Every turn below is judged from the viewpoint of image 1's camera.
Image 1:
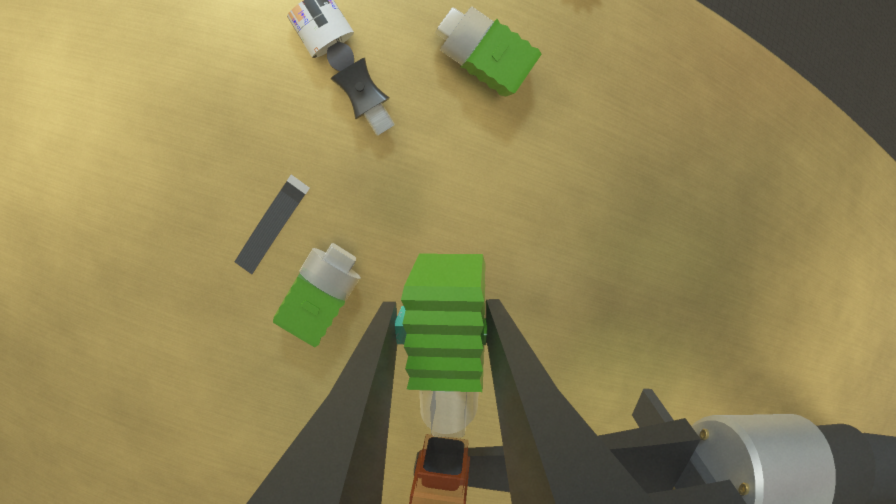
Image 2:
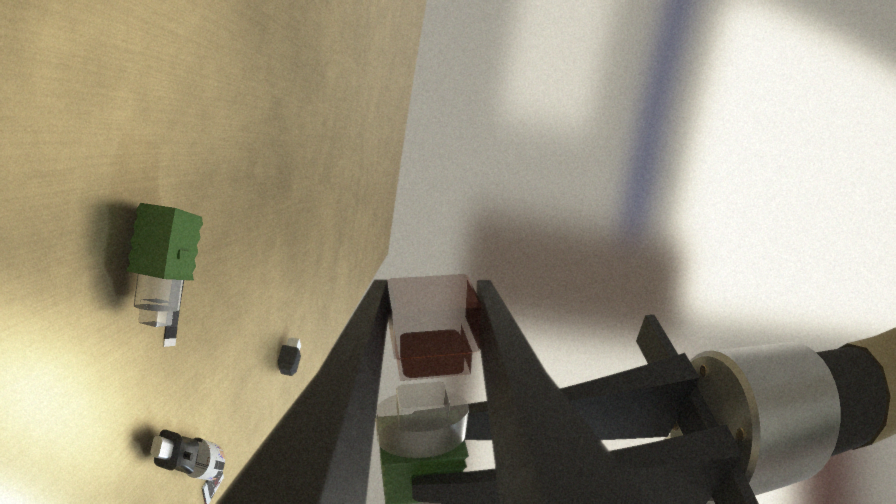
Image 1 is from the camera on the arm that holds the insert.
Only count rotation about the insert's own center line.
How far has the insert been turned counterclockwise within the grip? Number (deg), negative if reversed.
-6
